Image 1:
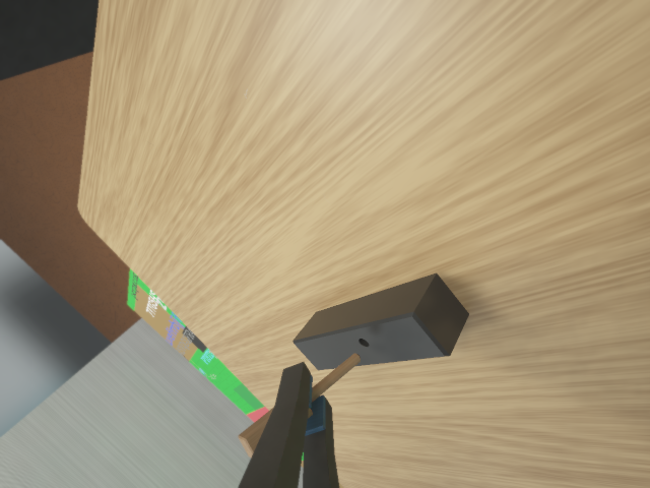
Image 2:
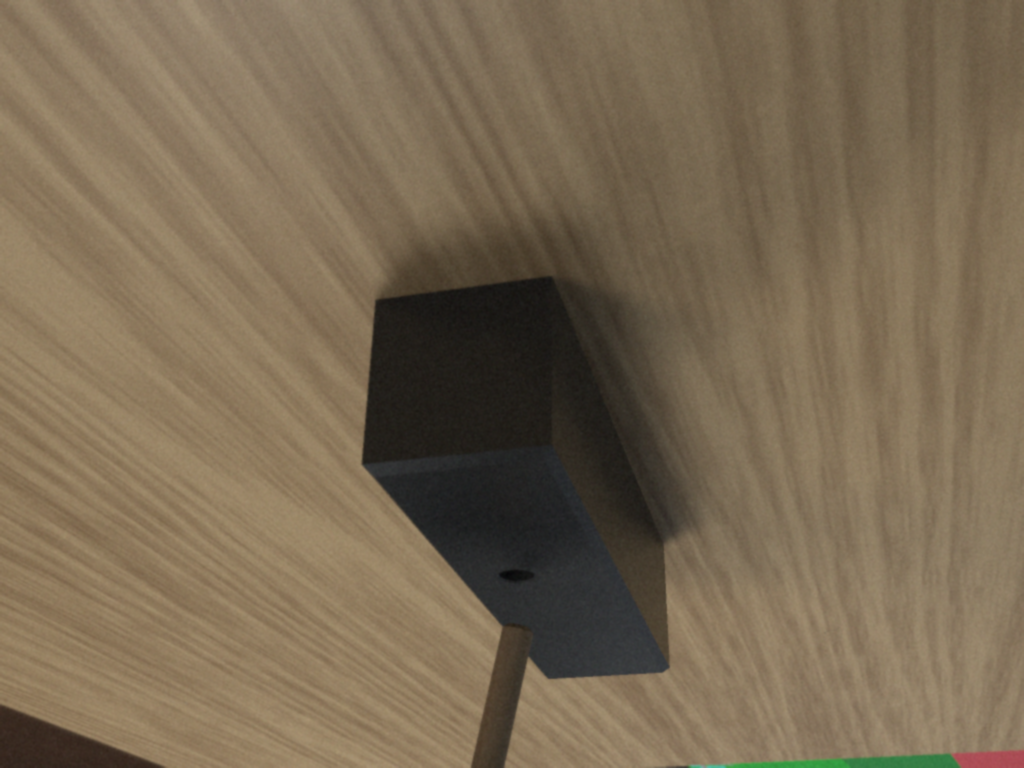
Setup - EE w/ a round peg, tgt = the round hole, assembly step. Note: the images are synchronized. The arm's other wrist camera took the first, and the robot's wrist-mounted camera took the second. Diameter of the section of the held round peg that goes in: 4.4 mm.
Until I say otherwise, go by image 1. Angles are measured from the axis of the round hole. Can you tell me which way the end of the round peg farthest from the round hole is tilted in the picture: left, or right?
Left

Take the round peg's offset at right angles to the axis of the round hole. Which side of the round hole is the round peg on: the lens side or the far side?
the lens side

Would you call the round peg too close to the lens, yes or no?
Yes

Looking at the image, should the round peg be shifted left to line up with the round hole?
Yes

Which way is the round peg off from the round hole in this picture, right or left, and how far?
Right, 1.2 mm
